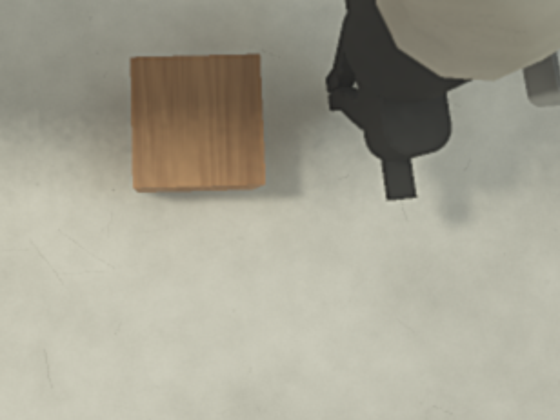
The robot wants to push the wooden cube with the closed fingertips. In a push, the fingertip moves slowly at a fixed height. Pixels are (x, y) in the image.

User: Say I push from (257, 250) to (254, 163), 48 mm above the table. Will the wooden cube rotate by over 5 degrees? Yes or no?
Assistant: Yes
